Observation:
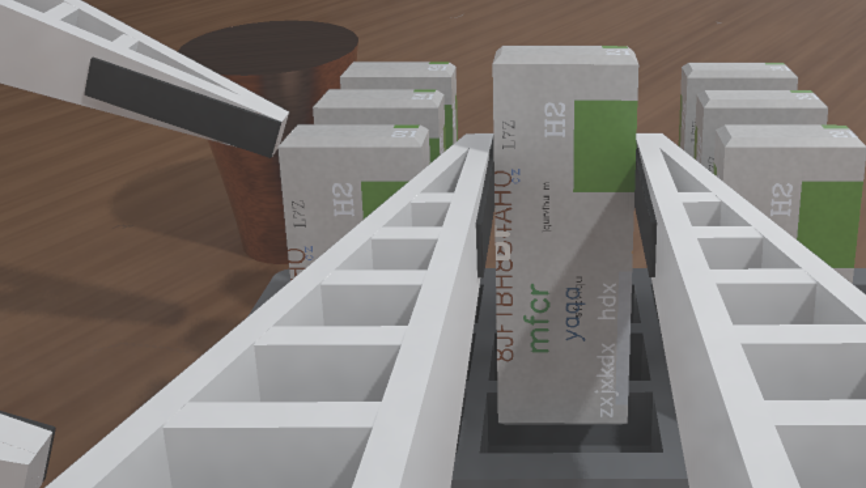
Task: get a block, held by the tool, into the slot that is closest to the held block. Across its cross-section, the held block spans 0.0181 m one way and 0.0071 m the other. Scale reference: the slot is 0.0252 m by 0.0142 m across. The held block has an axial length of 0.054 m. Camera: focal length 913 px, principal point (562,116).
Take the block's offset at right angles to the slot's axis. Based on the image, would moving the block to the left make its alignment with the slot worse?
Yes
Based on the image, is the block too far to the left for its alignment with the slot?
Yes
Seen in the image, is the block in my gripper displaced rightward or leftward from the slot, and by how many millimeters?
Leftward, 1 mm
